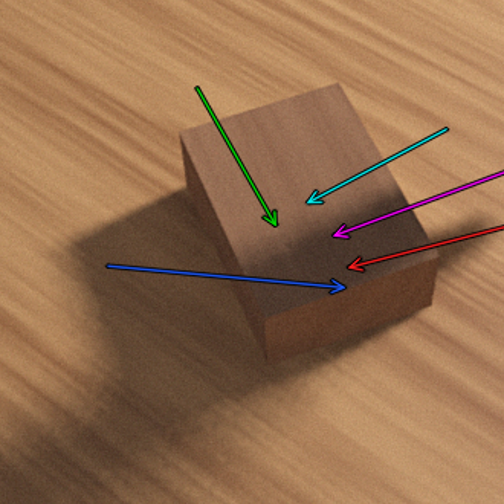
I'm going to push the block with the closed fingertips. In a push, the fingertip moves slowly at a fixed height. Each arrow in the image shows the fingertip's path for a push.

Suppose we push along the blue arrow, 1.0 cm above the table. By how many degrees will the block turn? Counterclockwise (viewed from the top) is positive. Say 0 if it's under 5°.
42
